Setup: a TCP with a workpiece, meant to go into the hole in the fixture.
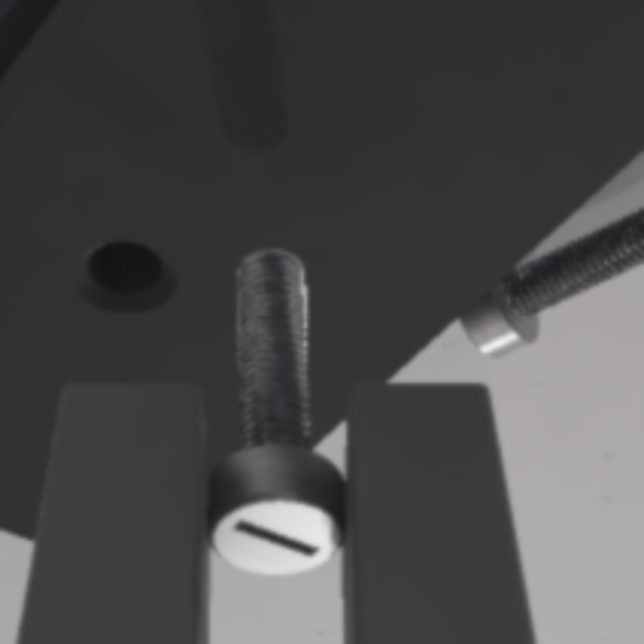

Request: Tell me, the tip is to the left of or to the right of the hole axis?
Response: right
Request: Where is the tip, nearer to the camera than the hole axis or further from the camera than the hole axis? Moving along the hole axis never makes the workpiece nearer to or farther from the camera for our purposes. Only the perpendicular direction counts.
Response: nearer
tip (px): (270, 269)
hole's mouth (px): (124, 278)
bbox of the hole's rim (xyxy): [86, 252, 162, 303]
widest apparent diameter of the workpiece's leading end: 64 px
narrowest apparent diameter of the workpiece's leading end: 43 px
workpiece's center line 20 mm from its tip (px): (275, 484)
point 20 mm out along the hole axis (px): (112, 480)
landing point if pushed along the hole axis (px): (271, 208)
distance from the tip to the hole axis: 14.1 mm
